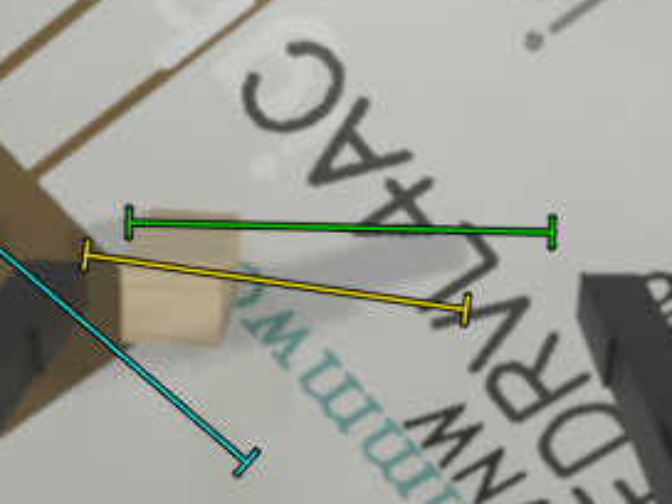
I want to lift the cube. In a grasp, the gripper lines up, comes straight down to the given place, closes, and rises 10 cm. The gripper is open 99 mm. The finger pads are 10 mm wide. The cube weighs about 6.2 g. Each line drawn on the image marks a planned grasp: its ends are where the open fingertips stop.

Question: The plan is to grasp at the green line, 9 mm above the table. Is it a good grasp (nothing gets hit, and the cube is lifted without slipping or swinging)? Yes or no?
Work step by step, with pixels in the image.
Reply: Open fingertips: [129, 222] and [552, 232]
Way in: clear.
The fingers overlap it by 12 mm from their tips.
They only catch its edge, so the first finger pushes it aside.
Answer: No
